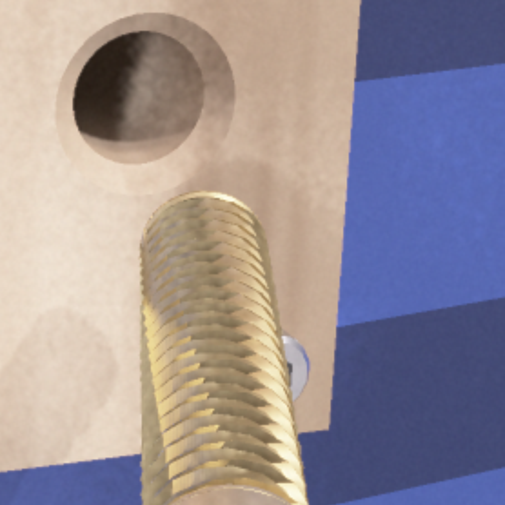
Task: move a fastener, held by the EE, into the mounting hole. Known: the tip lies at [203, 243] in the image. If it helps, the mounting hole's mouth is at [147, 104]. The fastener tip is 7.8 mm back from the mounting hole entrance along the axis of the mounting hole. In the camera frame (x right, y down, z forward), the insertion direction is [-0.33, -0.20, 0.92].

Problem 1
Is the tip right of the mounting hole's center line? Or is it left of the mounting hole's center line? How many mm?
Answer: right, 1.1 mm

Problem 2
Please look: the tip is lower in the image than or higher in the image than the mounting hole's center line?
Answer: lower

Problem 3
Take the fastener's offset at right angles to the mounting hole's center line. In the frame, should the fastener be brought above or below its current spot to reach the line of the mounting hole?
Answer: Above

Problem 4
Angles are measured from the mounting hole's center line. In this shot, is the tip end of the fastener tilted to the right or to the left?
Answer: It's tilted to the right.

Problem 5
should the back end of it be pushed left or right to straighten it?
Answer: right

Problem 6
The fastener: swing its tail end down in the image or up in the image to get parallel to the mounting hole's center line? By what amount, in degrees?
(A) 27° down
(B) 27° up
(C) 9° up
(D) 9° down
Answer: C

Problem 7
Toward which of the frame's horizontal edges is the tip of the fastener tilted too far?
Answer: Toward the top edge

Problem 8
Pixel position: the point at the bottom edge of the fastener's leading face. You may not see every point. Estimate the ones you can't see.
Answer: [202, 296]

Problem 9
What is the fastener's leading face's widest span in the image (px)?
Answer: 123 px

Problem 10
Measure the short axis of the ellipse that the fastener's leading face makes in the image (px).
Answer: 107 px

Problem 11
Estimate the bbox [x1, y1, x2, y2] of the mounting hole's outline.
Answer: [79, 37, 212, 171]

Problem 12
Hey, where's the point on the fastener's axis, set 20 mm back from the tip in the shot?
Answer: [220, 451]

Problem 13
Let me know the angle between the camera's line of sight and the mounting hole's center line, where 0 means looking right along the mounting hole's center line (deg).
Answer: 24°

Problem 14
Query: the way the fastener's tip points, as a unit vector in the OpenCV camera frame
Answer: [-0.03, -0.36, 0.93]

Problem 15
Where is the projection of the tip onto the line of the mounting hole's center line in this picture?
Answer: [187, 140]

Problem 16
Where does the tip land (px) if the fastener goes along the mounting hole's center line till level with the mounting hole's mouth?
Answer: [162, 201]

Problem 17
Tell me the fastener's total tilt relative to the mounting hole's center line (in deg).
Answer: 20°
